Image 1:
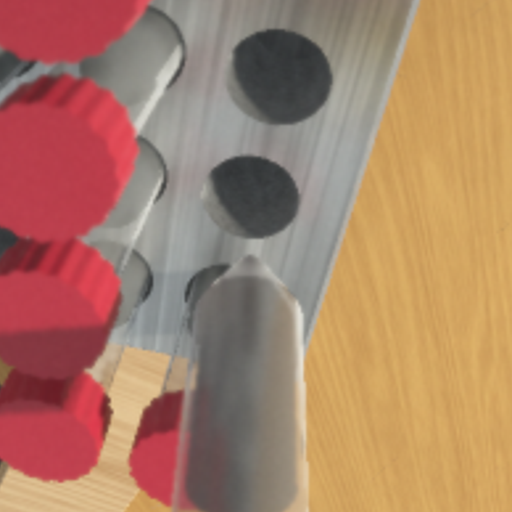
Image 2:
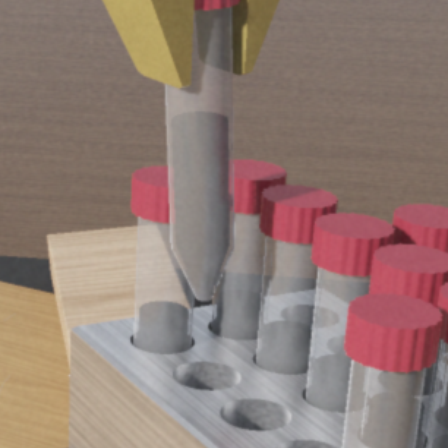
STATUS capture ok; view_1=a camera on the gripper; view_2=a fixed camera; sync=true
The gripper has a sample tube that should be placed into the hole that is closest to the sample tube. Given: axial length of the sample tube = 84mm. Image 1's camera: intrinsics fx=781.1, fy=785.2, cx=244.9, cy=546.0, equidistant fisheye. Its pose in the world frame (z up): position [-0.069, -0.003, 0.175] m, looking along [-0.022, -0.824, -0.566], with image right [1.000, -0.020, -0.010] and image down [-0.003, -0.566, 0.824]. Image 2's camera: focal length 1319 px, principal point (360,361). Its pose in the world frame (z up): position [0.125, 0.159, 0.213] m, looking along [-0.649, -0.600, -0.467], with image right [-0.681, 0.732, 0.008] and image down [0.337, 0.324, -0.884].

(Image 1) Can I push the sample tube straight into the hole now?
No. Tilt the sample tube's back end 6° left, pivoting on its tip. Shift the sample tube 2.6 mm left. Then slide it straight in.
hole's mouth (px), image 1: (250,198)
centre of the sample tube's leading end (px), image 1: (250,265)
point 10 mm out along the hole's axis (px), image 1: (243,225)
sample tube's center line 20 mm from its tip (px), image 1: (246,344)
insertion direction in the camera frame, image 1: [0.13, -0.81, 0.58]
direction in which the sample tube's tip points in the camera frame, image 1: [0.03, -0.81, 0.58]
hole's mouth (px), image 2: (206,375)
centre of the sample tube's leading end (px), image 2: (204,297)
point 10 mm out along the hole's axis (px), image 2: (209,340)
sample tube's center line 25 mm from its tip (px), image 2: (202,205)
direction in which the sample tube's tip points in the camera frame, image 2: [-0.03, 0.88, 0.47]
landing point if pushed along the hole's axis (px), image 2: (199,378)
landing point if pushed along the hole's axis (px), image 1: (265,198)
